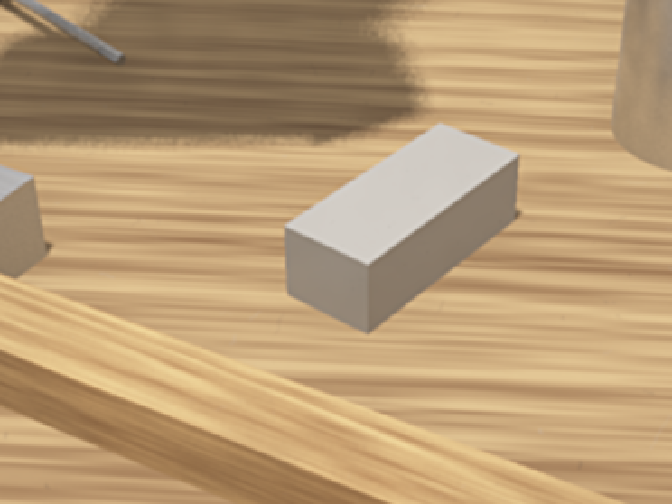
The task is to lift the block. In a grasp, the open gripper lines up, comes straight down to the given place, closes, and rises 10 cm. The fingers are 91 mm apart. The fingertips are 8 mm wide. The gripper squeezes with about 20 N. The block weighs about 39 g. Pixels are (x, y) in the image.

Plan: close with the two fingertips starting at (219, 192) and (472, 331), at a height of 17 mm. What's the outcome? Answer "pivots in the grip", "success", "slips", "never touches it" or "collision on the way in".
success
